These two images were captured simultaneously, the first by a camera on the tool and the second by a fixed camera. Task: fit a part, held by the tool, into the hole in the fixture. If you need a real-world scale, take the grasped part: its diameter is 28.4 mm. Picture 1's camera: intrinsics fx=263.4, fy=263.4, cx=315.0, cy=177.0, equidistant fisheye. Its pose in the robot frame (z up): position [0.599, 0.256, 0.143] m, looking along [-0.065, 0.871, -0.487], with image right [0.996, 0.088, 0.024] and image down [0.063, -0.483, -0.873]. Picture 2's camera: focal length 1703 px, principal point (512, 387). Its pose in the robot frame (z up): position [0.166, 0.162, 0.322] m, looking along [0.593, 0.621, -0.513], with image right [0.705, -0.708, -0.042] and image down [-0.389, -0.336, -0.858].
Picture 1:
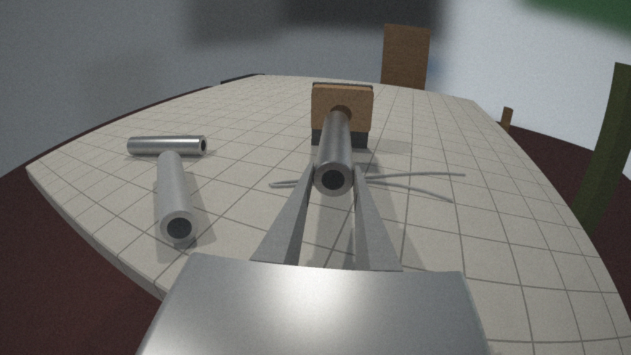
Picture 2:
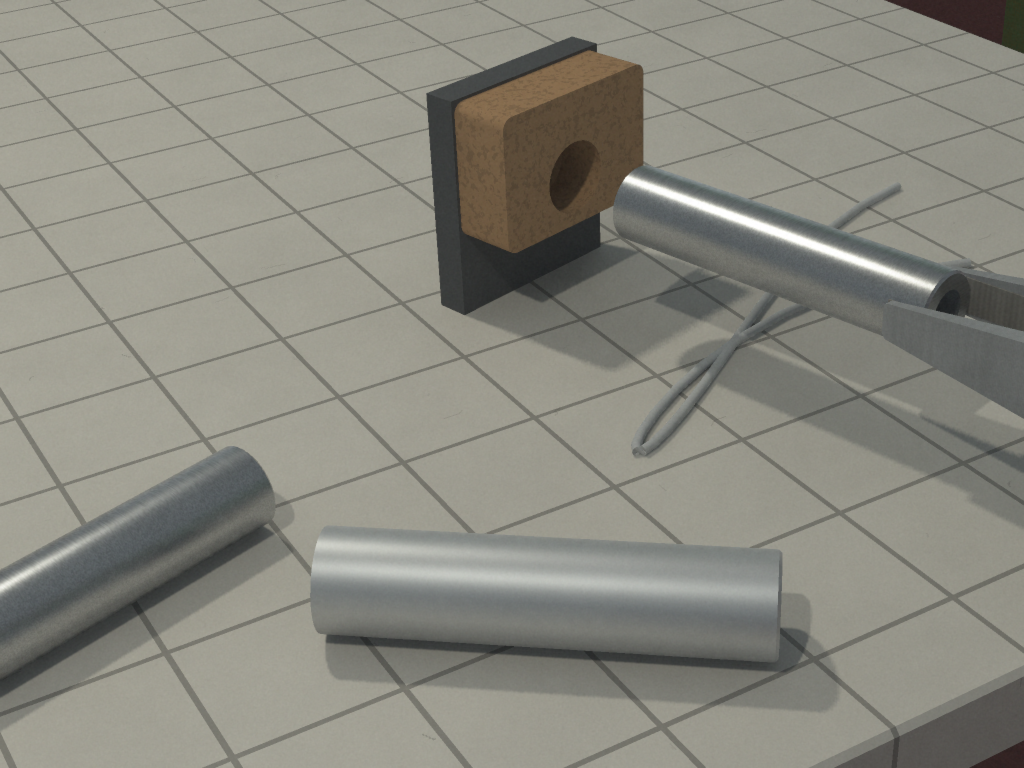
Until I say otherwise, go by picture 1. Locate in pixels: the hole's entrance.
(340, 115)

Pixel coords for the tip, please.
(336, 122)

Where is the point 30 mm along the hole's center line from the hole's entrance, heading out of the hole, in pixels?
(340, 122)

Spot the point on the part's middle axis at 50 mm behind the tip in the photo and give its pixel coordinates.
(335, 137)

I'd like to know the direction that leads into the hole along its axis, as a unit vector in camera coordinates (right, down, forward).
[0.09, -0.48, 0.87]

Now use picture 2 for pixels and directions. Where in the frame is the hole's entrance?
(575, 177)

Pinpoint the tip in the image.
(638, 202)

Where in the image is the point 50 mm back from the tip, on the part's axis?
(745, 240)

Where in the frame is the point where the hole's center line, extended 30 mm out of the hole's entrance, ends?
(634, 197)

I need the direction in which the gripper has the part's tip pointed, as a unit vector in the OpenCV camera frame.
[-0.71, -0.34, 0.62]

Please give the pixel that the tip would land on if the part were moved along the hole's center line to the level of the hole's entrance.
(567, 177)

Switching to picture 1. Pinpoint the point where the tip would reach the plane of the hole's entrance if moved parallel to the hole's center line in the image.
(336, 114)

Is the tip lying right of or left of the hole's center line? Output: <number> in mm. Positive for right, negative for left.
-4.6

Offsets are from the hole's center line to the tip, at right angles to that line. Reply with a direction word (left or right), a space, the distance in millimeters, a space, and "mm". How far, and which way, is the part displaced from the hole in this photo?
left 4.6 mm

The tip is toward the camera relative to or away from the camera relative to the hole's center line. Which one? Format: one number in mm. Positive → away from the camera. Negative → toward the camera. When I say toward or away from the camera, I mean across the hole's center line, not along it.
-1.8

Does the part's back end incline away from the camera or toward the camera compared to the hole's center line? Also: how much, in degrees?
0 degrees
